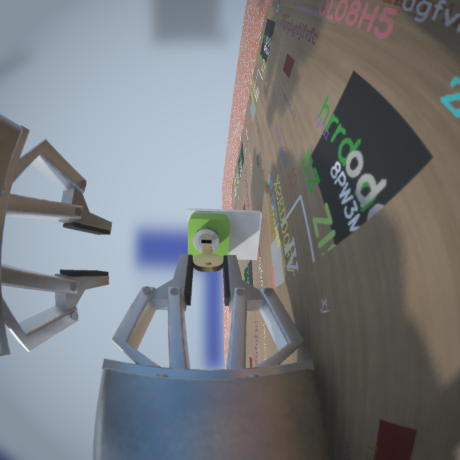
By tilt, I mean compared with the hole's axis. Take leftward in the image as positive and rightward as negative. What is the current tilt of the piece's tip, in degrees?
2°

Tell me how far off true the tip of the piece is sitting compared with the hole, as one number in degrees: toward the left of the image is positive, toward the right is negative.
2°

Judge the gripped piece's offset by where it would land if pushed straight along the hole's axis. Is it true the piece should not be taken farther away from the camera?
Yes

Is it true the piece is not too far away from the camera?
No

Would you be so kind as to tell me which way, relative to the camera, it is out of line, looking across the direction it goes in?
Away from the camera
